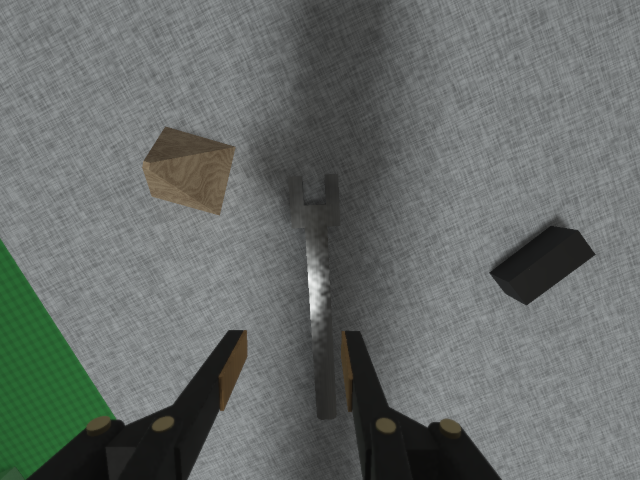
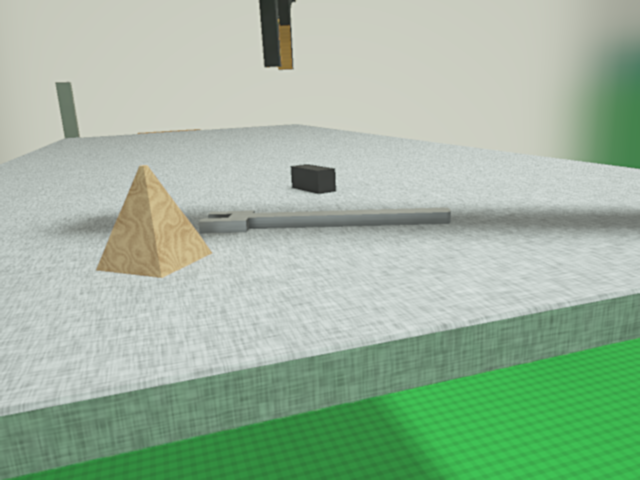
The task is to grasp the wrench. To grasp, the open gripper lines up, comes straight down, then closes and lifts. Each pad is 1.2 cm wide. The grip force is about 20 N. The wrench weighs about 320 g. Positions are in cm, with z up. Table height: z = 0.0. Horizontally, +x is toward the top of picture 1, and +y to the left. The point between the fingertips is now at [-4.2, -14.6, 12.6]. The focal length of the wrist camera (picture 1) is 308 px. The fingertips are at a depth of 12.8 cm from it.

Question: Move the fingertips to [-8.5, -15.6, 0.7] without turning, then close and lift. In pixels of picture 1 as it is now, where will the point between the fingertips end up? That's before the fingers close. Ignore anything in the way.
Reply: [319, 321]

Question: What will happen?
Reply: It's held firmly, and lifts cleanly.
